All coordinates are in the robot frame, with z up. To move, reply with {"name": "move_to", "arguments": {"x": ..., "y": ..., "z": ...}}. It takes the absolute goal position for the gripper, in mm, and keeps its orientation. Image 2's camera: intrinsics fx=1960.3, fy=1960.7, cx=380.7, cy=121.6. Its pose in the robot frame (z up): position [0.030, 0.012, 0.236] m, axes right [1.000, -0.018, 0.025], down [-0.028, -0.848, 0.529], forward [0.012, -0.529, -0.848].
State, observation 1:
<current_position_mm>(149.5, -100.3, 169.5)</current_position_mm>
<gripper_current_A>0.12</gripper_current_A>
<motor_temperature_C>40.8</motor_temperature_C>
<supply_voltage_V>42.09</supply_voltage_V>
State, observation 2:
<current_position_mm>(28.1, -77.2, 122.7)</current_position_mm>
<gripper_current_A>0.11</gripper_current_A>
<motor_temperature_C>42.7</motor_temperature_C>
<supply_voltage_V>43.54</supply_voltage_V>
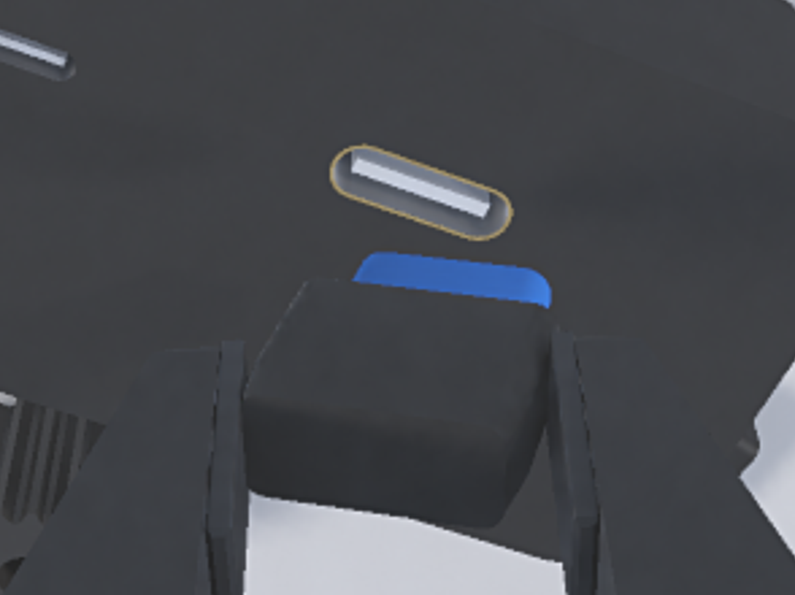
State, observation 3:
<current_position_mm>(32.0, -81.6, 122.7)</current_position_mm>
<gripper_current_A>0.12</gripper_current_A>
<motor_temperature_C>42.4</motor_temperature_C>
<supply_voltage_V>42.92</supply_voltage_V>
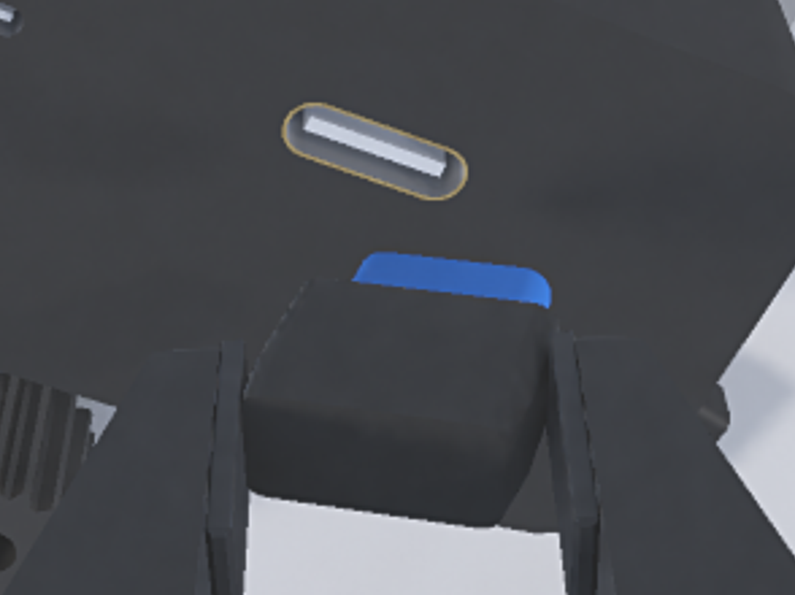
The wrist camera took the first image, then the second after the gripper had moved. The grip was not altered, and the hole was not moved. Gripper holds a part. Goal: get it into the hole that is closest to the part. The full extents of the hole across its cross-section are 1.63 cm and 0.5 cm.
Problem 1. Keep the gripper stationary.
{"name": "move_to", "arguments": {"x": 32.0, "y": -81.6, "z": 122.7}}

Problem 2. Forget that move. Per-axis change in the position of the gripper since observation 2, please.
(3.9, -4.4, 0.0)

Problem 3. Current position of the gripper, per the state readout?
(32.0, -81.6, 122.7)
